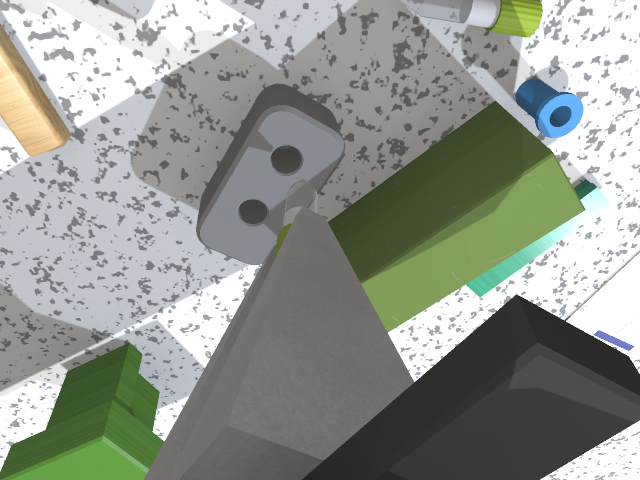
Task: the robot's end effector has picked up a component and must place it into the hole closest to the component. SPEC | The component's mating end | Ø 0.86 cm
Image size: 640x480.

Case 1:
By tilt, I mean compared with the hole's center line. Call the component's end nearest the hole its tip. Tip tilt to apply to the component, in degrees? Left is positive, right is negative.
+7°
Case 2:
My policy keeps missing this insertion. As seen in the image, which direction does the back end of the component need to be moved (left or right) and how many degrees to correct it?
Right, 7 degrees
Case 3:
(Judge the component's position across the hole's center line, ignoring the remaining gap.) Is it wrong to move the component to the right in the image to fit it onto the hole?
Yes
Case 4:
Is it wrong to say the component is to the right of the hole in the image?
No
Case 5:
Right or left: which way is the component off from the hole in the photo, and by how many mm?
Right, 4.1 mm
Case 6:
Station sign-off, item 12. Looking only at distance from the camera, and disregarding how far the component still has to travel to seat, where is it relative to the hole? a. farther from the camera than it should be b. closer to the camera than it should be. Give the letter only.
a
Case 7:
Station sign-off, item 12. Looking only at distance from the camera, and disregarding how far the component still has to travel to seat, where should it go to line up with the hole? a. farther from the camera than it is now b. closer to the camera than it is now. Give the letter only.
b
